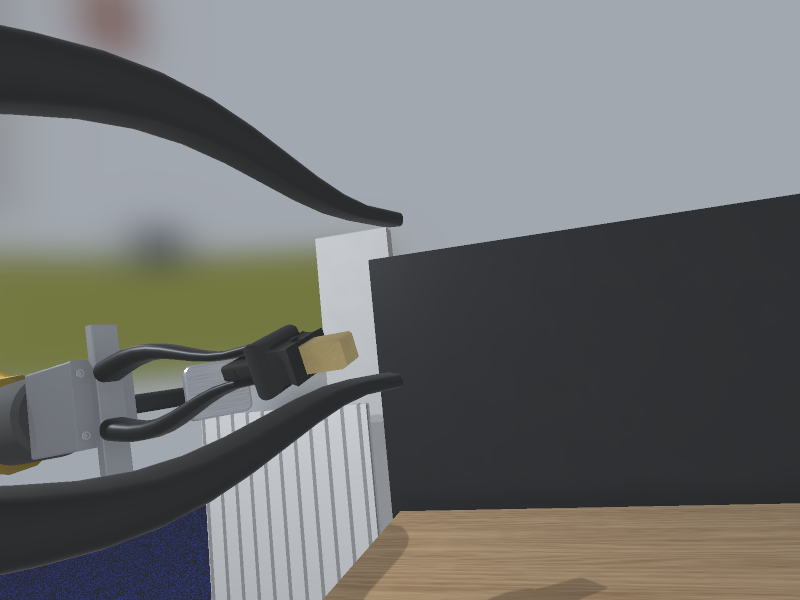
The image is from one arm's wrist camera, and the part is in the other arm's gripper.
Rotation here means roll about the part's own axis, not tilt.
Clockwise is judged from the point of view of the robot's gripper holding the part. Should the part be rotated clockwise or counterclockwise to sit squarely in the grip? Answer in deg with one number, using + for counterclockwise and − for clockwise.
18
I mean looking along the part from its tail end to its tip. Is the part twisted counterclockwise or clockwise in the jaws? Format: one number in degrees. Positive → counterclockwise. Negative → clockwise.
-18
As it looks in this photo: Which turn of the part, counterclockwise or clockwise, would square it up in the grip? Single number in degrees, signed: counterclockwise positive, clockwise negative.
-18
